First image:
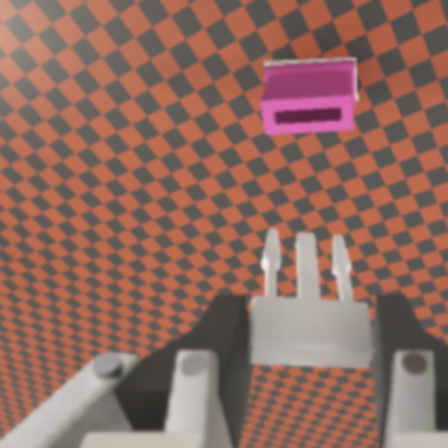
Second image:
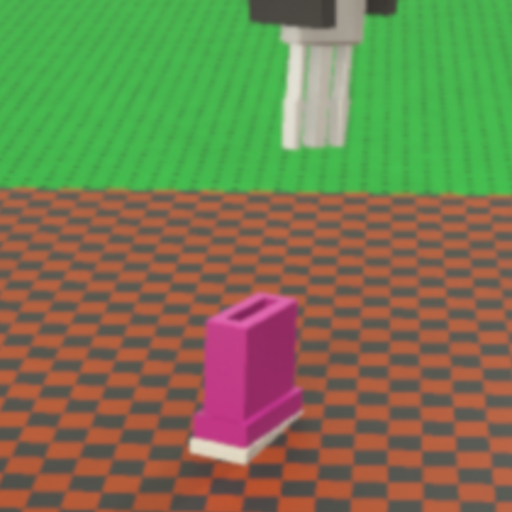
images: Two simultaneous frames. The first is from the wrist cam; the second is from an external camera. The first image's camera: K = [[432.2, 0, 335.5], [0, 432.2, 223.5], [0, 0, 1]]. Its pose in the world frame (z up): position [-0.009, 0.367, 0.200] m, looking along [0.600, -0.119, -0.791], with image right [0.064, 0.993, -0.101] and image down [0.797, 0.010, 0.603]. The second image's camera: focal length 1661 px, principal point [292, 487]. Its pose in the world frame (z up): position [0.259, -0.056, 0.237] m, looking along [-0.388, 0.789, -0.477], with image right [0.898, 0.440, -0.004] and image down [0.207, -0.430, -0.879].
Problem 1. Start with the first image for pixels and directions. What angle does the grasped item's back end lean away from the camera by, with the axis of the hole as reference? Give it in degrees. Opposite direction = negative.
-1

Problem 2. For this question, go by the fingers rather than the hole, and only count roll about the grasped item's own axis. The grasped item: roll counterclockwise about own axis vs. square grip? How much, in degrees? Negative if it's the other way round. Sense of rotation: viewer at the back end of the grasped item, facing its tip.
-11

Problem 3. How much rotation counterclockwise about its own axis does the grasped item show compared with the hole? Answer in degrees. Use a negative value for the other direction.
-15

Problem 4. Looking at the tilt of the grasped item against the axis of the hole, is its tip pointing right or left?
Left

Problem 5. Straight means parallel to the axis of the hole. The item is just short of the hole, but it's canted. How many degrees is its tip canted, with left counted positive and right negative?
+5°

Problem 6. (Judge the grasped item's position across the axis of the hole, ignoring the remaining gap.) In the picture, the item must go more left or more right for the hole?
More left

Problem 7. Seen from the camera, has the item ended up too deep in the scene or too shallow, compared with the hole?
Too deep

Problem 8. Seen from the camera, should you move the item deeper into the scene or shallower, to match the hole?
Shallower

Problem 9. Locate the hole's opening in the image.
[307, 116]

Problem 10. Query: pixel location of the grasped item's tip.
[305, 237]

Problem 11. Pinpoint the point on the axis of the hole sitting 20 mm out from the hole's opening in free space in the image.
[304, 140]

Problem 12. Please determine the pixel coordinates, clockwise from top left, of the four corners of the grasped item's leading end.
[269, 228], [342, 235], [339, 246], [267, 240]

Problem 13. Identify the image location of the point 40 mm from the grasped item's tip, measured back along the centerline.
[312, 350]

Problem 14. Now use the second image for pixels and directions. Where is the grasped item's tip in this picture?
[313, 146]

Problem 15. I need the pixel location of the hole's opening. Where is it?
[252, 309]

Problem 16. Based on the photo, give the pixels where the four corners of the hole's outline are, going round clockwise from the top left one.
[224, 318], [264, 297], [280, 300], [240, 321]

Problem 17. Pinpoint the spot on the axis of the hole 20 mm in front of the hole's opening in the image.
[255, 241]

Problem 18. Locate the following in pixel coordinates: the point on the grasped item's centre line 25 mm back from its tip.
[321, 52]

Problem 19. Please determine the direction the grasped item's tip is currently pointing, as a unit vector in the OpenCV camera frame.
[-0.08, 0.95, 0.31]

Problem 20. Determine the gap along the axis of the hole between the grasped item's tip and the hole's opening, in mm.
49.0 mm

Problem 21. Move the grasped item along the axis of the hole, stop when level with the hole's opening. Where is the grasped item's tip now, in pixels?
[305, 319]

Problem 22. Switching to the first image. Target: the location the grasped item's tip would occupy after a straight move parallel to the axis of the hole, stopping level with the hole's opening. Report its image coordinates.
[312, 157]

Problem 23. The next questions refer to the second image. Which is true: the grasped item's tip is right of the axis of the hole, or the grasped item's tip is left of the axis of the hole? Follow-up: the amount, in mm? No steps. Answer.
Right, 15.2 mm

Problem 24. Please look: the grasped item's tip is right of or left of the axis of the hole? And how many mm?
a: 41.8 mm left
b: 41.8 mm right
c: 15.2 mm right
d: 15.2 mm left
c

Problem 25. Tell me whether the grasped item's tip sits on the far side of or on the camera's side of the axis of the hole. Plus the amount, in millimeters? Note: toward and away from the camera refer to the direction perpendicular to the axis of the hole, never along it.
Camera's side, 7.2 mm

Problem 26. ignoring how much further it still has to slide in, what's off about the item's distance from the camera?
it's too close
